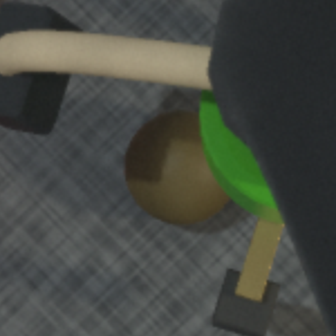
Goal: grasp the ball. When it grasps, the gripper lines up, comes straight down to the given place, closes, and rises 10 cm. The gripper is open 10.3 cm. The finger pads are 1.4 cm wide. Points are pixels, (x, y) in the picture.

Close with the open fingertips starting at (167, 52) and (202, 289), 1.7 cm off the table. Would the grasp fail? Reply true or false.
false
